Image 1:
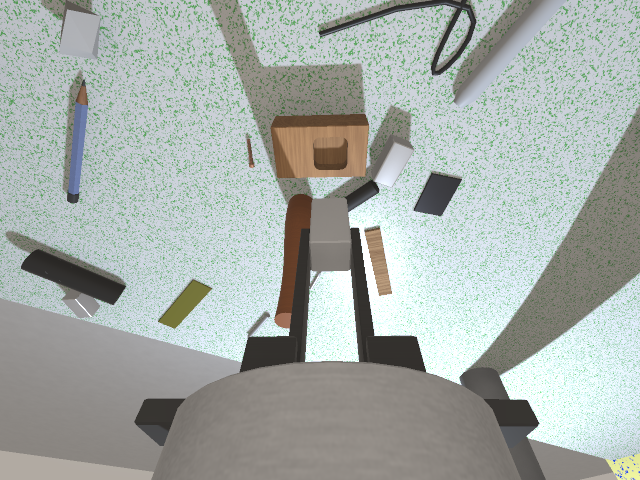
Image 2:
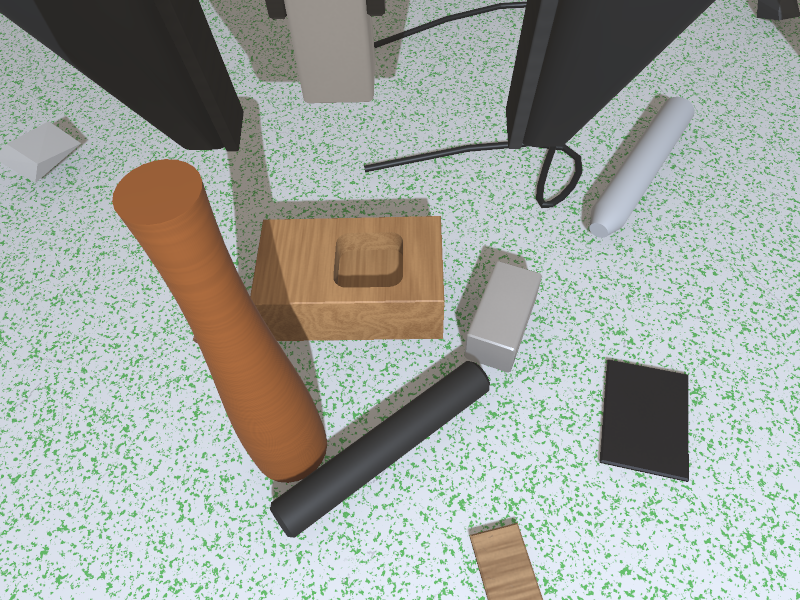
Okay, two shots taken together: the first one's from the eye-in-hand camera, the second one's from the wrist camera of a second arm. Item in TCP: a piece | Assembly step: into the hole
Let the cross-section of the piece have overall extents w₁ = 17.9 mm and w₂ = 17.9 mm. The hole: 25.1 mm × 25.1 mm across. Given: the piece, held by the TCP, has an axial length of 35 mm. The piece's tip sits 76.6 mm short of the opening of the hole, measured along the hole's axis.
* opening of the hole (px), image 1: (330, 154)
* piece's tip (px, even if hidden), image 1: (329, 212)
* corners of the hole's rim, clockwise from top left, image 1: (312, 137), (348, 136), (347, 169), (314, 170)
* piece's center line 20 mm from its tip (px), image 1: (330, 235)
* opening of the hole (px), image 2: (368, 259)
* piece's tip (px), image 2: (340, 81)
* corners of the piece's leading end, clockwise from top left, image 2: (311, 62), (373, 61), (371, 101), (306, 103)
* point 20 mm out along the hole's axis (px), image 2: (364, 223)
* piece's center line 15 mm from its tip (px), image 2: (333, 29)
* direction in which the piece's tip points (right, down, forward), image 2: [0.03, 0.55, 0.83]
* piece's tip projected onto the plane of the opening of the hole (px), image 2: (365, 259)
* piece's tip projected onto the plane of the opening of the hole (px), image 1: (328, 154)
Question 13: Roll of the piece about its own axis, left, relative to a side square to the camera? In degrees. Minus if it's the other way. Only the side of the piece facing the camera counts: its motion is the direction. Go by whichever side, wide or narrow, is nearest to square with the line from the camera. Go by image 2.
8
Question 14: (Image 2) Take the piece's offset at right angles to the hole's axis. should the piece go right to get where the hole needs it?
yes
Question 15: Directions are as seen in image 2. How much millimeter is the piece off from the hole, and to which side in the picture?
1.3 mm to the left
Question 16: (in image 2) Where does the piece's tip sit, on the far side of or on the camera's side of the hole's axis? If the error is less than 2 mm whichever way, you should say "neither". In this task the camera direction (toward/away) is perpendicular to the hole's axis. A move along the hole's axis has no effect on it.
neither
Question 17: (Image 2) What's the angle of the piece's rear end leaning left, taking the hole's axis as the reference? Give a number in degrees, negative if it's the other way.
0
